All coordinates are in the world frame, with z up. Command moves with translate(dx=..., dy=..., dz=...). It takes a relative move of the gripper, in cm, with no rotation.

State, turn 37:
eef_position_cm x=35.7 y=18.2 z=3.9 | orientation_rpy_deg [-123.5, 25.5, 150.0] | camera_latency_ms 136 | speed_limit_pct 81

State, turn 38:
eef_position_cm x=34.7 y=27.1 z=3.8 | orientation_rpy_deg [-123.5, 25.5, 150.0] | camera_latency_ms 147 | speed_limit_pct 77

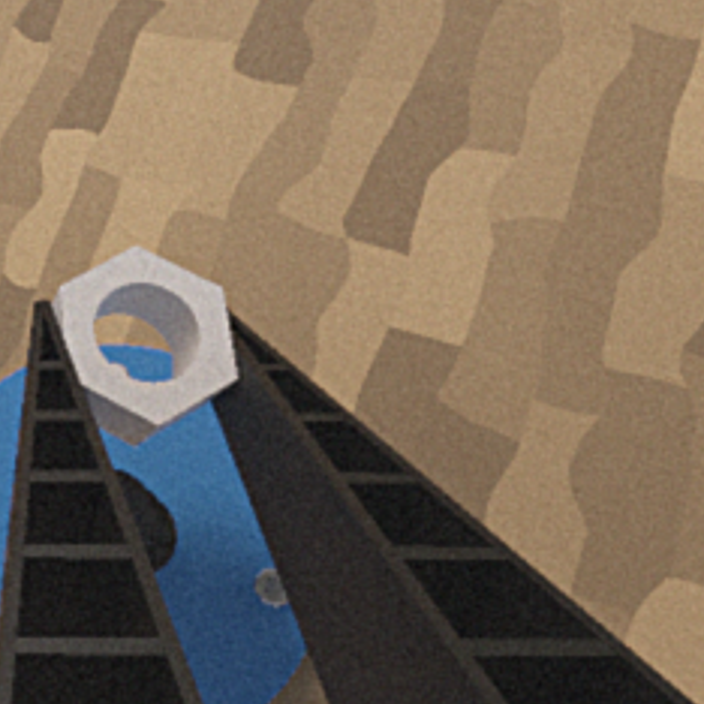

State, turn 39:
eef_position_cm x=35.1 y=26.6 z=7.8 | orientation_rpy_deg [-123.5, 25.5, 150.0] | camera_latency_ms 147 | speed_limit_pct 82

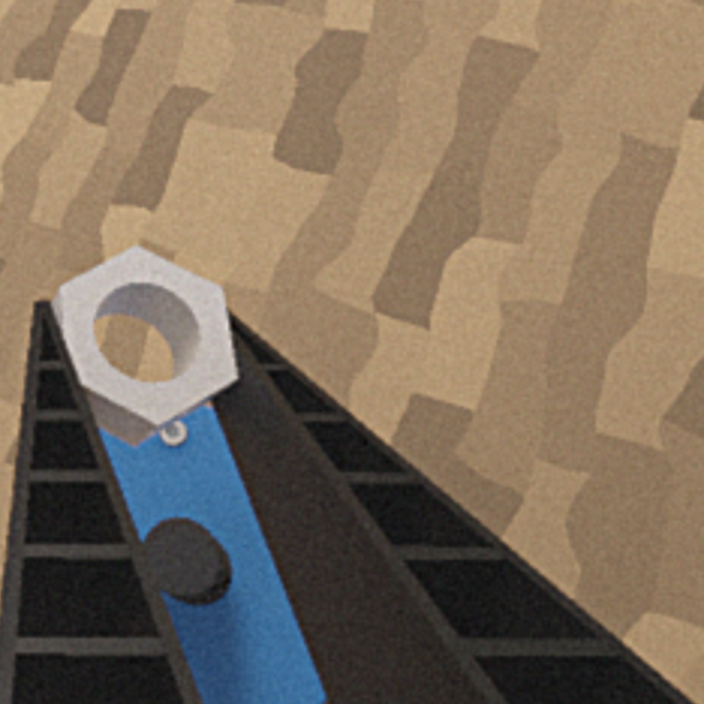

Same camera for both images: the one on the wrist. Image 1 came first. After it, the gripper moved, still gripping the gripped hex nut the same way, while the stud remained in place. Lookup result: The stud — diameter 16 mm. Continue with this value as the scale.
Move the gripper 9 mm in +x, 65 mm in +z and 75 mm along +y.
translate(dx=0.9, dy=7.5, dz=6.5)
